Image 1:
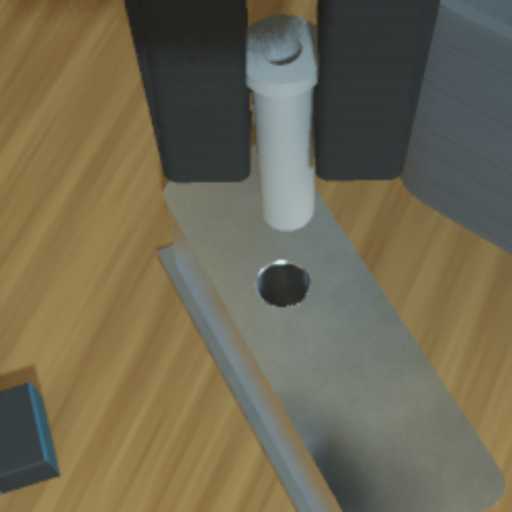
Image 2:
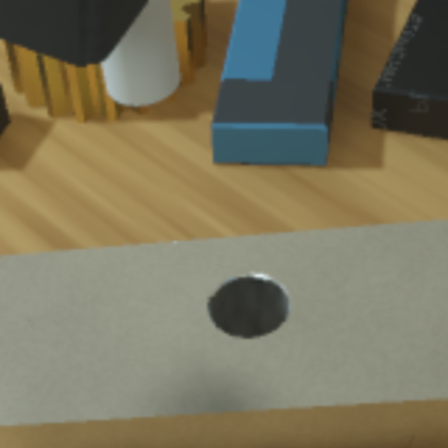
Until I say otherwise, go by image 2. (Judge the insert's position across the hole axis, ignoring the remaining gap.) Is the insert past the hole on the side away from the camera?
Yes

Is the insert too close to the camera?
No.

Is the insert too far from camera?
Yes

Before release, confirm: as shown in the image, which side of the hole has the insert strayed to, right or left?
Left
